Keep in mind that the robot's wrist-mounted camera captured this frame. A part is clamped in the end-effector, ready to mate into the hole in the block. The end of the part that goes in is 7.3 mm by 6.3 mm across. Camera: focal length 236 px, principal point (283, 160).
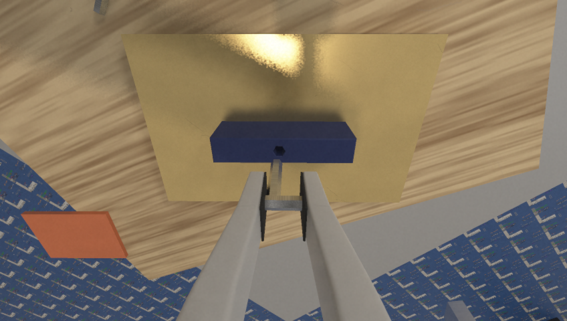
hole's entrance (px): (279, 151)
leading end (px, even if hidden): (276, 163)
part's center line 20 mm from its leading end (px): (275, 180)
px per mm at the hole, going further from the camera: 1.4
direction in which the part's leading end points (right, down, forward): [0.02, -0.47, 0.88]
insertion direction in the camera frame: [0.01, -0.47, 0.88]
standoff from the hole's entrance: 10 mm
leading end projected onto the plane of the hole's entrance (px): (277, 155)

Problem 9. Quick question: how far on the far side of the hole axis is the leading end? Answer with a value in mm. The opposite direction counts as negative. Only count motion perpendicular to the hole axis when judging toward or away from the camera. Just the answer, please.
3

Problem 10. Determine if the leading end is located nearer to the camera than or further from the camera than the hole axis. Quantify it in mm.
3 mm further

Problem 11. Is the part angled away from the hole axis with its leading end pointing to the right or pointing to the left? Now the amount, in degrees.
1 degree right

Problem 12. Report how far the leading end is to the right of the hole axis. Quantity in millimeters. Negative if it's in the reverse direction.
-1
